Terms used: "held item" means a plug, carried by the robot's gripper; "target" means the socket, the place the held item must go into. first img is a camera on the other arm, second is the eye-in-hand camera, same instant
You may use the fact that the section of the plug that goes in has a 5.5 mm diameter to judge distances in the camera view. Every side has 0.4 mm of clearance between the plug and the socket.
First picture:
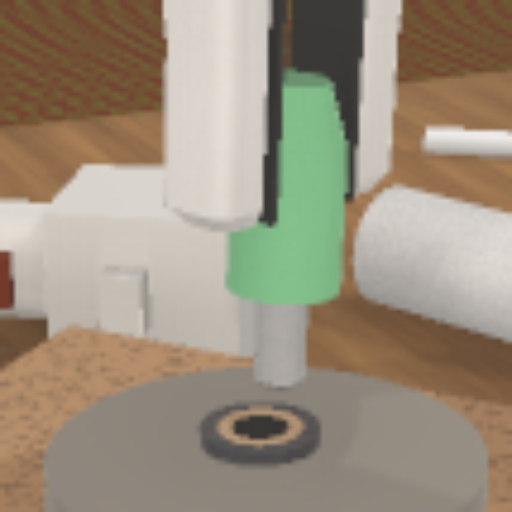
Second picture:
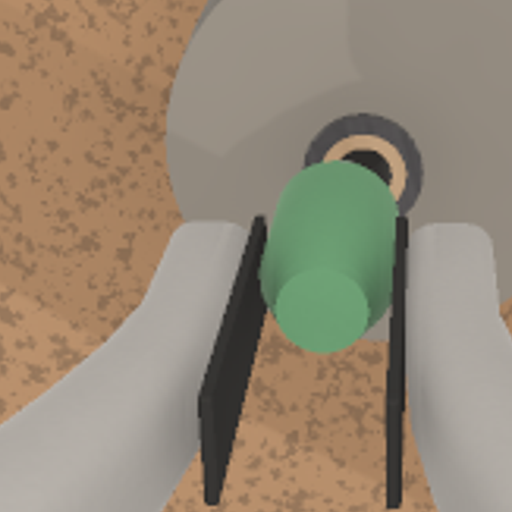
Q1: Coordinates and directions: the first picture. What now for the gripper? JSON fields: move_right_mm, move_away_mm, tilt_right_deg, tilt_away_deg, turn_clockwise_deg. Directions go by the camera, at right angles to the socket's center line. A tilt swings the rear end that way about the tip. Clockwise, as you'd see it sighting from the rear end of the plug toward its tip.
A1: {"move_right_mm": -2.1, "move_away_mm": -1.1, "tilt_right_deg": -2, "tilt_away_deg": -2, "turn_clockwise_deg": 0}
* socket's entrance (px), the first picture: (260, 427)
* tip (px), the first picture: (279, 383)
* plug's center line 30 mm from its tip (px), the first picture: (290, 110)
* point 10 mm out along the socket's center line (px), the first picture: (259, 341)
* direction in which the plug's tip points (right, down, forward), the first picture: [-0.08, 0.93, 0.35]
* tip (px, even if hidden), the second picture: (343, 182)
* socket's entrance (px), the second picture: (363, 175)
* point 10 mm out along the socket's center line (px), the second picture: (364, 207)
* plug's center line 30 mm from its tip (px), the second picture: (324, 296)
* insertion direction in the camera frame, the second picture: [-0.06, -0.20, 0.98]
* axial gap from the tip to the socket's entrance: 4.6 mm
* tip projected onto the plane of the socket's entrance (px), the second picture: (343, 167)
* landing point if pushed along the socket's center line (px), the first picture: (279, 422)
